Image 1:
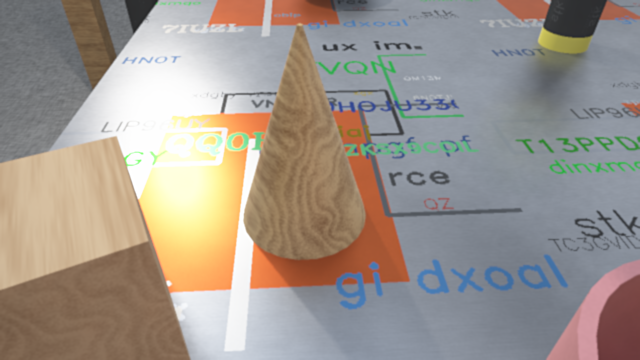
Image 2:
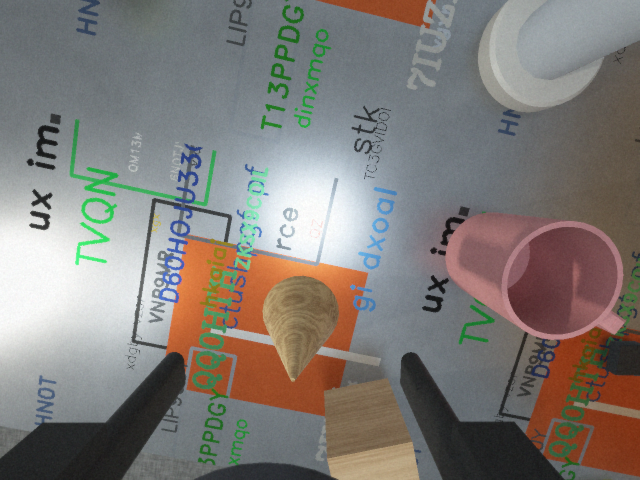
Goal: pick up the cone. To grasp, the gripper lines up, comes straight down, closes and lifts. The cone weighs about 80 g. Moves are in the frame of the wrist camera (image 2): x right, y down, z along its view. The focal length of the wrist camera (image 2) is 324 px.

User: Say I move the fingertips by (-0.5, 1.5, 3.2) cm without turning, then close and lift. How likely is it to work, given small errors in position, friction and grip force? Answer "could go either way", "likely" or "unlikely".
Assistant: could go either way
